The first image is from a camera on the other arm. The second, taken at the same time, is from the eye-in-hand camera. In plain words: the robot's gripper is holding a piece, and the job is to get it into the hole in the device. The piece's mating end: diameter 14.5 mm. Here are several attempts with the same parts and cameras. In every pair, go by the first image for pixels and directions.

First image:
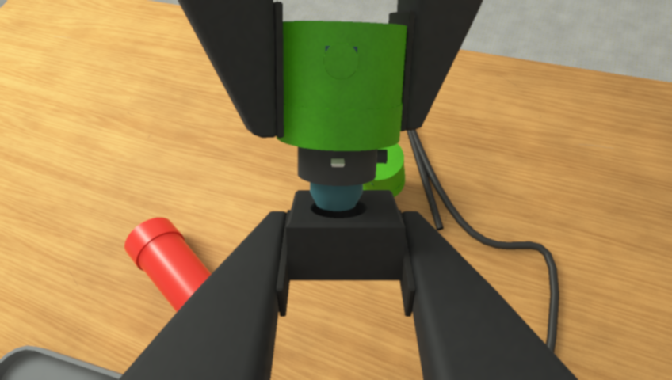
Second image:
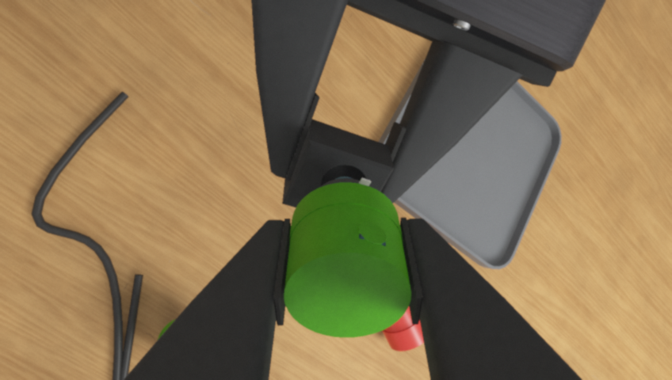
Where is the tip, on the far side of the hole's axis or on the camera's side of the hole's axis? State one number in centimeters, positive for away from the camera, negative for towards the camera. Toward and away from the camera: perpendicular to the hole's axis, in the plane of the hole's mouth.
0.18

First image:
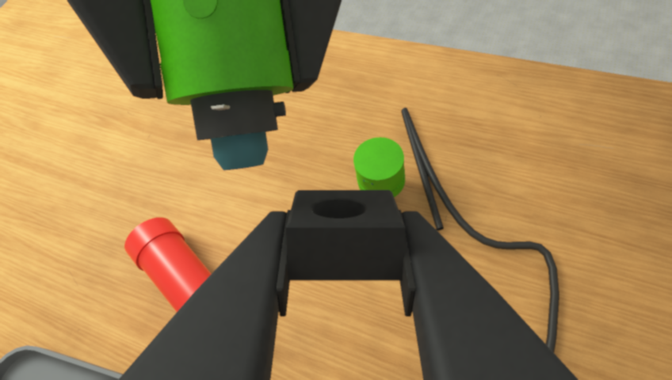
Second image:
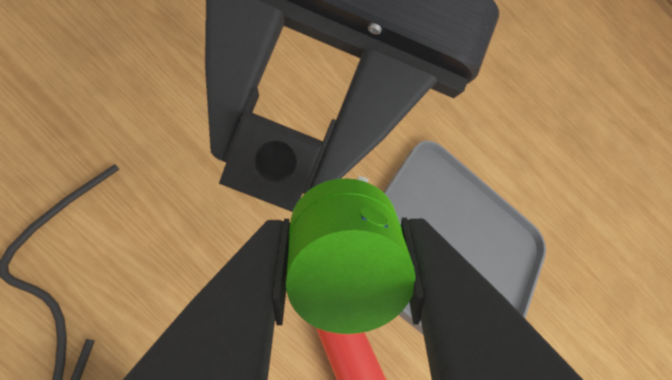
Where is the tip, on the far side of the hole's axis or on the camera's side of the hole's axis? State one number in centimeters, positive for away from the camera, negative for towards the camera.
0.40
